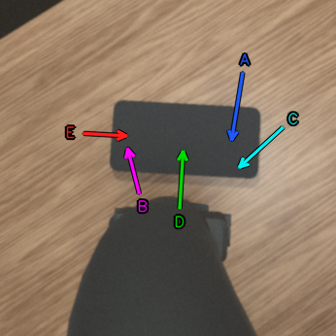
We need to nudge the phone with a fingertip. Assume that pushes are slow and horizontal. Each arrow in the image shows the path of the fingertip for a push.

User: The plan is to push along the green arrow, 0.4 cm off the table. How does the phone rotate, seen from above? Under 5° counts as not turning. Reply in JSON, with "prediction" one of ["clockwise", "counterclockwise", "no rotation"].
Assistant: {"prediction": "no rotation"}
